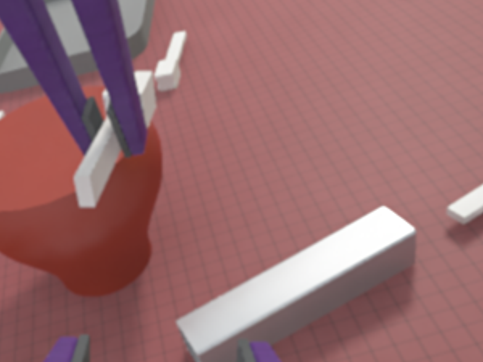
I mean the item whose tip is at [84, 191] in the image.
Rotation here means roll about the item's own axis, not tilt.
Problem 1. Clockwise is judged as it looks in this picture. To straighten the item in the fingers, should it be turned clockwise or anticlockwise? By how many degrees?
Anticlockwise, 9°

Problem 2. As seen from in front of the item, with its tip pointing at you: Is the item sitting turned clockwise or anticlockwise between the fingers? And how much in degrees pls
Clockwise, 9°
